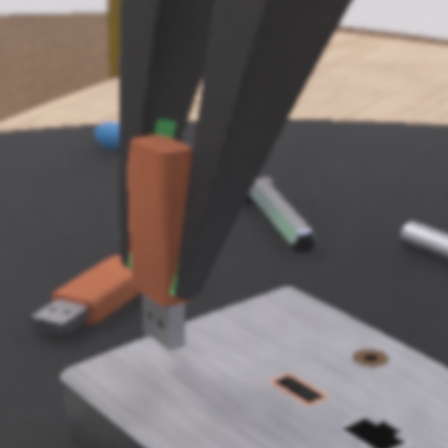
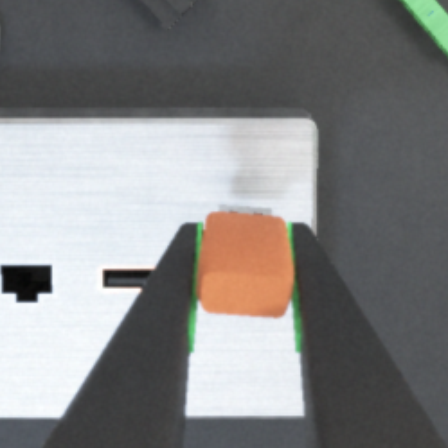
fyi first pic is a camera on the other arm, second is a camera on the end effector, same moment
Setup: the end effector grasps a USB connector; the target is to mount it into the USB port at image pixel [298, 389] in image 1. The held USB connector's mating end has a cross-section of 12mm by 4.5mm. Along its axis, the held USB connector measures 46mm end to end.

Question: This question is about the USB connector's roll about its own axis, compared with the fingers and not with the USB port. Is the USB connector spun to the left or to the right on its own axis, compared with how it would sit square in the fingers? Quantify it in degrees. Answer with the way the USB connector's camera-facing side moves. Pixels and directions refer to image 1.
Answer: 5° left
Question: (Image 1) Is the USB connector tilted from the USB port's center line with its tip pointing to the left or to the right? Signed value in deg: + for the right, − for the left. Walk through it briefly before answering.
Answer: Tip at [164, 339]
30 mm back along its center line: [161, 216]
If it were straight, that would be at [157, 217]
The difference has a component of 3.5 px to the right
At about 4.68 px/mm, that's 3.5 / 4.68 = 0.7 mm
Its back end leans asin(0.7 / 30) = 1° that way, so its tip points to the left
Final answer: -1
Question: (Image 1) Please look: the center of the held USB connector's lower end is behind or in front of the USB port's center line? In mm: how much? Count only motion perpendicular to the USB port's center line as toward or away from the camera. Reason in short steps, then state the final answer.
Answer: Image 1: tip at [164, 339], USB port at [298, 389]
Image 2: tip at [244, 215], USB port at [127, 278]
Let g be the gap along the axis, d the offset away from image 1's camera, and s the offset to the right in image 1
s ≈ -30.2 mm
In image 1 it looks 10.9 mm out along the axis: 0.85 g + 0.52 d + 0.05 s = 10.9
In image 2 it looks 18.8 mm across the axis (right is positive): 0.97 d - 0.26 s = 18.8
Solving: g = 7.7 mm, d = 11.3 mm
Final answer: 11.3 mm behind
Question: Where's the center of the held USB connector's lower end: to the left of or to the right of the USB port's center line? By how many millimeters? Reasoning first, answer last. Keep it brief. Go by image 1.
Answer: Tip at [164, 339], USB port at [298, 389]
Gap along the axis ≈ 7.4 mm
Pushed straight in, it lands at [166, 367]
Its miss has a component of 132.3 px to the left
Scale that way ≈ 4.38 px/mm
Offset = 132.3 / 4.38 = 30.2 mm
Final answer: 30.2 mm left
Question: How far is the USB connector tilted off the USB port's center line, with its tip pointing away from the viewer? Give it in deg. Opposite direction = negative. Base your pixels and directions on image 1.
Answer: -1
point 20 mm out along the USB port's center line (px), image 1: [301, 309]
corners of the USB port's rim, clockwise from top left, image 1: [272, 381], [288, 374], [325, 396], [309, 404]
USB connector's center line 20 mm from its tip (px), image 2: [244, 244]
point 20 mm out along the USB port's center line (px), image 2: [114, 310]
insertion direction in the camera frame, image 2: [0.00, -0.11, 0.99]
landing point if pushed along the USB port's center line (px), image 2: [244, 207]
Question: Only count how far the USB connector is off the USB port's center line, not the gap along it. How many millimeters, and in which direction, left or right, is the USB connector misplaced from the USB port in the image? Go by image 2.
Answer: 22.7 mm, right
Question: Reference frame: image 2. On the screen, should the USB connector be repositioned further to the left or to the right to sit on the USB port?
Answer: It should be repositioned further to the left.
